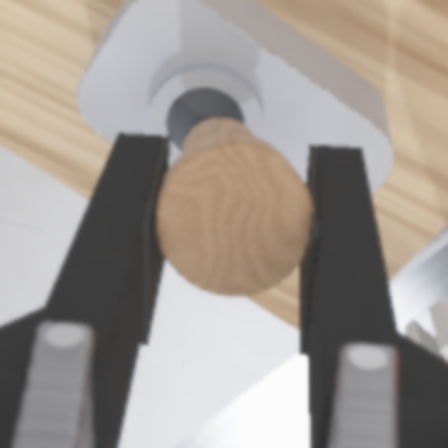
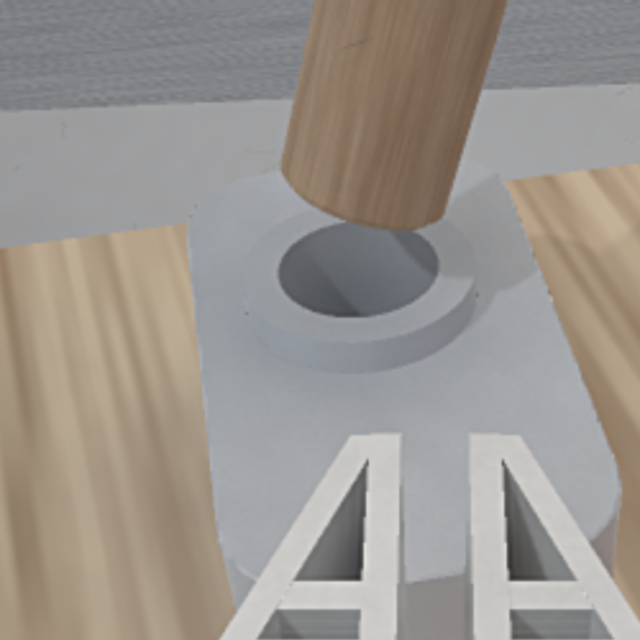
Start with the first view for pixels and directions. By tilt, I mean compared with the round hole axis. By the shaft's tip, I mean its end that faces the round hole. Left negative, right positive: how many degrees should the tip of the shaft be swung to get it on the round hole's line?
2°
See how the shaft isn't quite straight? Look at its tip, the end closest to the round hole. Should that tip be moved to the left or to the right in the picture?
Right
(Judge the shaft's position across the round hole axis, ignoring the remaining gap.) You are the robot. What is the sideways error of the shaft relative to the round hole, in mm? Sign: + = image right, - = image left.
+4.9 mm
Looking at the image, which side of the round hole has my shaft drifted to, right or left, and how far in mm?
Right, 4.9 mm
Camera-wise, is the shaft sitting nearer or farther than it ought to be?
farther
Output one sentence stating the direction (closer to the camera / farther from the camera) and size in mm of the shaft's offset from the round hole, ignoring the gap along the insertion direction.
The shaft is 1.8 mm farther from the camera.
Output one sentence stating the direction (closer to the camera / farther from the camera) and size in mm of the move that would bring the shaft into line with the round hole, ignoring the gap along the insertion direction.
Move it 1.8 mm closer to the camera.
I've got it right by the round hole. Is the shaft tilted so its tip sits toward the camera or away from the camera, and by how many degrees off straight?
Tip away from the camera, 21°
